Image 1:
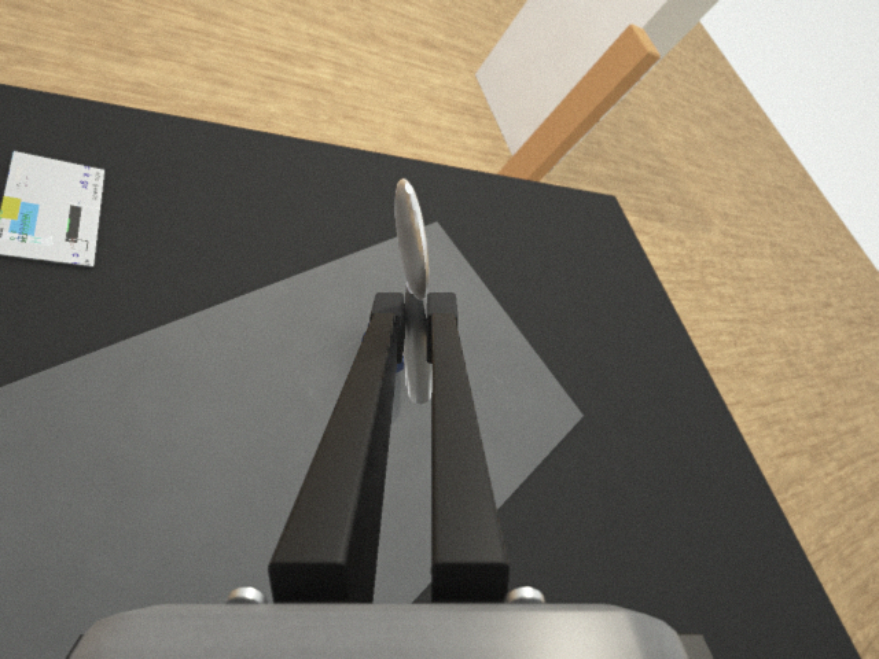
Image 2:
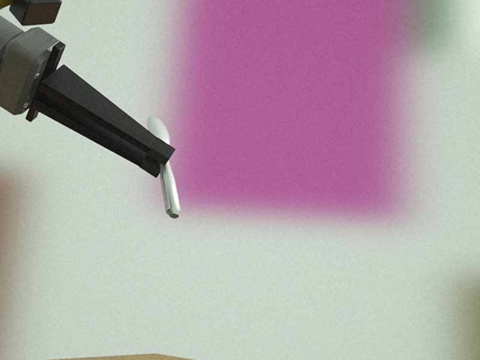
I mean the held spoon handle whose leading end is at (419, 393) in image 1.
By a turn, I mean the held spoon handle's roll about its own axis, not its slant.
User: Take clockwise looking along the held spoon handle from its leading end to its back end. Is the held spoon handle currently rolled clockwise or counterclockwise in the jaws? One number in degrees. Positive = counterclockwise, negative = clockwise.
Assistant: -17
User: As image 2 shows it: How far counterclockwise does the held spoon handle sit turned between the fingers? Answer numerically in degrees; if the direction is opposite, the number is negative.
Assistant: -17
